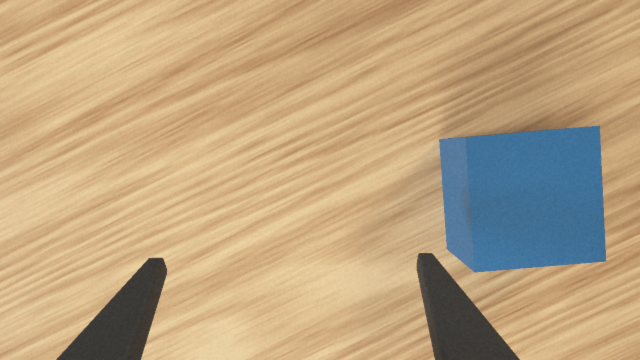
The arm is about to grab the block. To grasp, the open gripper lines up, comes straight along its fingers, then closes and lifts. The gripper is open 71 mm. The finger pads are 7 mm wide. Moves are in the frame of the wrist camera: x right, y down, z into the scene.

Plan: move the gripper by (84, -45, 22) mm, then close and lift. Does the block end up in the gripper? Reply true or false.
false

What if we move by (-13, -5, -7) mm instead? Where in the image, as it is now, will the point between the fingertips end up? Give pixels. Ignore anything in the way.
(240, 246)

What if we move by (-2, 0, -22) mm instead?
(278, 279)
